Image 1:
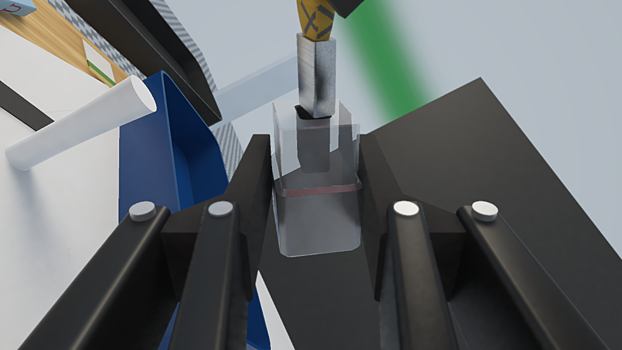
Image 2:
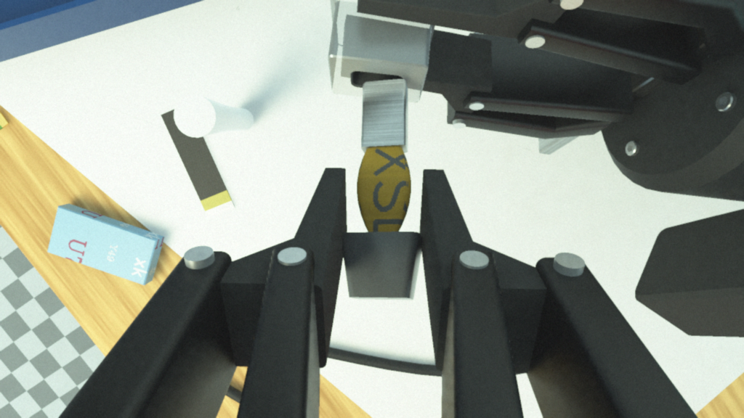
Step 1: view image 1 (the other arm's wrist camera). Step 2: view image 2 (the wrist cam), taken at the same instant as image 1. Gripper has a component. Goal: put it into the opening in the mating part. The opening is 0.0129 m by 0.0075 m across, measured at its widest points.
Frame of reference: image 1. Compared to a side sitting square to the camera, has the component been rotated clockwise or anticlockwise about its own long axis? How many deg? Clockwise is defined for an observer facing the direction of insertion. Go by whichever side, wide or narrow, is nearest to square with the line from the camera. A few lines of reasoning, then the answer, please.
Across its leading end, its midline runs from [306, 110] to [326, 107]
Square to the camera, that would run from [305, 109] to [327, 109]
So it's rolled about 22° anticlockwise
Answer: 22 degrees anticlockwise

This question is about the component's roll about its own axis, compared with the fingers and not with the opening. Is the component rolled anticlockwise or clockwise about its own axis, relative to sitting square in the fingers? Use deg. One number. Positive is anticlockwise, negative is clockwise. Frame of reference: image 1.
10

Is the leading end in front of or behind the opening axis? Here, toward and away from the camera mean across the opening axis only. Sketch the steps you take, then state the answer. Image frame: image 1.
Image 1: leading end at [316, 109], opening at [312, 111]
Image 2: leading end at [385, 85], opening at [376, 81]
Let g be the gap along the axis, d the offset away from image 1's camera, and s the offset to the right in image 1
s ≈ 1.1 mm
In image 1 it looks 0.5 mm out along the axis: 0.96 g + 0.29 d = 0.5
In image 2 it looks 2.5 mm across the axis (right is positive): -0.99 d + 0.14 s = 2.5
Solving: g = 1.2 mm, d = -2.4 mm
Answer: In front

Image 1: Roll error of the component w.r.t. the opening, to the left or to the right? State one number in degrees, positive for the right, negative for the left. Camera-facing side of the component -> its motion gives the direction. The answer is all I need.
13

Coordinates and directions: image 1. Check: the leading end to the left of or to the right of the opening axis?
Right

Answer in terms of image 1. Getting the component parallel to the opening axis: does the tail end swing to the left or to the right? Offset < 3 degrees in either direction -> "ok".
ok

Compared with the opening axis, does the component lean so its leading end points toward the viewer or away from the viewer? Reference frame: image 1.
Away

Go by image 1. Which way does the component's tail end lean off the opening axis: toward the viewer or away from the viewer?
Toward

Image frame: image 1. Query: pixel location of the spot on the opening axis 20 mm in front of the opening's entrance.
[311, 30]

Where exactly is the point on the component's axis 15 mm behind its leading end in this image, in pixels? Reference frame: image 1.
[315, 48]

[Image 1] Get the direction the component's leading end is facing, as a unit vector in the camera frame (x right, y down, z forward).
[0.02, 0.86, 0.52]

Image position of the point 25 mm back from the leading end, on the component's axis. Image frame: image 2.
[384, 177]

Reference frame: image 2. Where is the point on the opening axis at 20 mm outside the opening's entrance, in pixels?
[368, 152]

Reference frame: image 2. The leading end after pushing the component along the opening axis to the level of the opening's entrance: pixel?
[386, 81]

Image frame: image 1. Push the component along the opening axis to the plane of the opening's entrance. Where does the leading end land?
[316, 113]

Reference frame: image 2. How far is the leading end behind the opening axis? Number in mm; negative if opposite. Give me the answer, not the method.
-0.7
